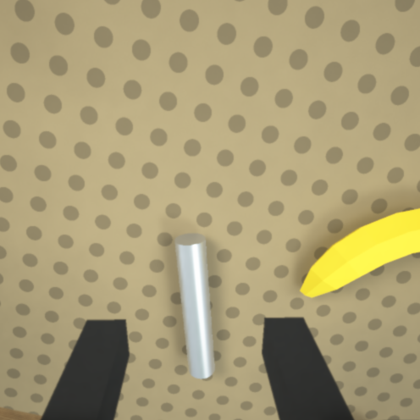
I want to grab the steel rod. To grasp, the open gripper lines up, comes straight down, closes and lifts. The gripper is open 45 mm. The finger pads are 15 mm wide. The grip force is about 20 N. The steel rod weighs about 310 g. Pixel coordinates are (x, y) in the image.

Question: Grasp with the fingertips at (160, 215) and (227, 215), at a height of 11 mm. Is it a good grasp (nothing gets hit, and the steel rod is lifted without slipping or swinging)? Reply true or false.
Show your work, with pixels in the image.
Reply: Way in: clear.
Between the pads: nothing. They close 9 mm to the side of it.
Answer: false
